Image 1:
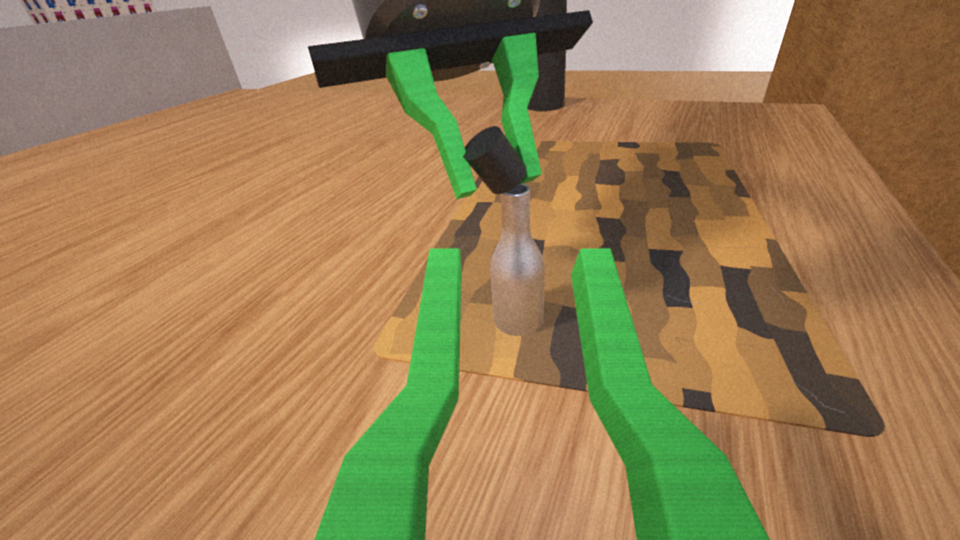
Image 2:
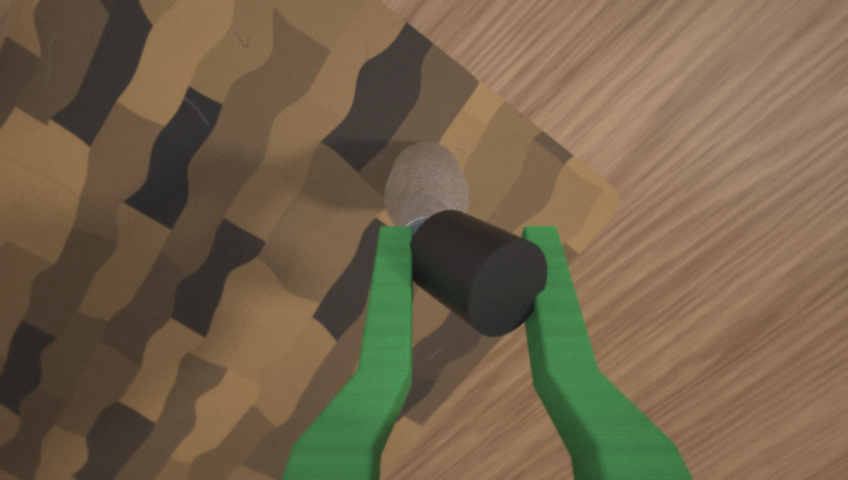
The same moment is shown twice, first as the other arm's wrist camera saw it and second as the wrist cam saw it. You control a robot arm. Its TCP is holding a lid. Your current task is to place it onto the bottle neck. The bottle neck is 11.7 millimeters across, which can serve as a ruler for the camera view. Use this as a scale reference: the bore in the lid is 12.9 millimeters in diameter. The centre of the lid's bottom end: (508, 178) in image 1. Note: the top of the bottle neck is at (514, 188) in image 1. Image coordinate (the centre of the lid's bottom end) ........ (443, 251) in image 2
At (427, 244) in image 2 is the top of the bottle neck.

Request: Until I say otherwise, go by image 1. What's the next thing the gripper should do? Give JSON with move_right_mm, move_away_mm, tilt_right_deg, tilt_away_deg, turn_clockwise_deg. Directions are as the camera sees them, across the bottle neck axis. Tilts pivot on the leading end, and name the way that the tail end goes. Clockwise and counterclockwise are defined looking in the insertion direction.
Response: {"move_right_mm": 2.5, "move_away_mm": 1.8, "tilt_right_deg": 29, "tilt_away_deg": 13, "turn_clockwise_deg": 0}
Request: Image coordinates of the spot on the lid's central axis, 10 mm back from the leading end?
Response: (494, 159)
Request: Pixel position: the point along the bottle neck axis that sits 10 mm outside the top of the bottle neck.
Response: (514, 165)
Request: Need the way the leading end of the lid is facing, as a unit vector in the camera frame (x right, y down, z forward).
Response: [0.56, 0.57, 0.60]
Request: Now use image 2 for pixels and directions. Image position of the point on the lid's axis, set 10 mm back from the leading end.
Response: (476, 269)
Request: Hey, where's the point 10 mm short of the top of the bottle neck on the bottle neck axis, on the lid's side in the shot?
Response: (428, 263)
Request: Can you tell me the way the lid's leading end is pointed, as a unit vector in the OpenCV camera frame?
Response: [-0.53, -0.31, 0.79]
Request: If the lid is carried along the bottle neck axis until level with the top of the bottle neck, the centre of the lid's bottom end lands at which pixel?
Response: (442, 241)
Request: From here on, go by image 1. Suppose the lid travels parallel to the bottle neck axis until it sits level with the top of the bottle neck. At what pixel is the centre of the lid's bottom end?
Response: (508, 191)
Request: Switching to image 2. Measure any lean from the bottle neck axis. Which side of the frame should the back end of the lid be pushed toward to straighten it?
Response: Left
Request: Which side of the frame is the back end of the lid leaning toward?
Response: Right
